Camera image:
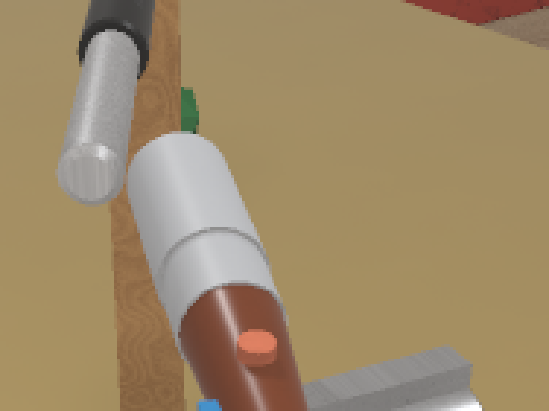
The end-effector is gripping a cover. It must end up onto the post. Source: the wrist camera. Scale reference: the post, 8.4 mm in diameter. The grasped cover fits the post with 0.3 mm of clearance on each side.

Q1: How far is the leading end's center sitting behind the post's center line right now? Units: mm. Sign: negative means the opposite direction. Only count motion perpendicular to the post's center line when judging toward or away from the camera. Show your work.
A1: Leading end at [177, 179], post at [90, 178]
Gap along the axis ≈ 1.9 mm
Pushed straight on, it lands at [177, 173]
Its miss has a component of 16.7 px toward the viewer
Scale that way ≈ 7.54 px/mm
Offset = 16.7 / 7.54 = 2.2 mm
Answer: -2.2
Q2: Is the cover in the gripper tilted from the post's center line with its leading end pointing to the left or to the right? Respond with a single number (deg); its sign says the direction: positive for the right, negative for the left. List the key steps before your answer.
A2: Leading end at [177, 179]
30 mm back along its center line: [224, 308]
If it were straight, that would be at [171, 298]
The difference has a component of 53.9 px to the right
At about 9.61 px/mm, that's 53.9 / 9.61 = 5.6 mm
Its tail end leans asin(5.6 / 30) = 11° that way, so its leading end points to the left
Answer: -11
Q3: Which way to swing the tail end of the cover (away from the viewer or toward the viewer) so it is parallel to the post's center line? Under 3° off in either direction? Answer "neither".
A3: neither
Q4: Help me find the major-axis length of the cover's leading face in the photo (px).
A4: 103 px
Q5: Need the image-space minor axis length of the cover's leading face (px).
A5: 92 px
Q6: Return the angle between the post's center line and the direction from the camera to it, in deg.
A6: 24°
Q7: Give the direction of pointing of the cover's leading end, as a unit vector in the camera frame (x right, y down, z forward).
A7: [-0.18, -0.63, 0.76]
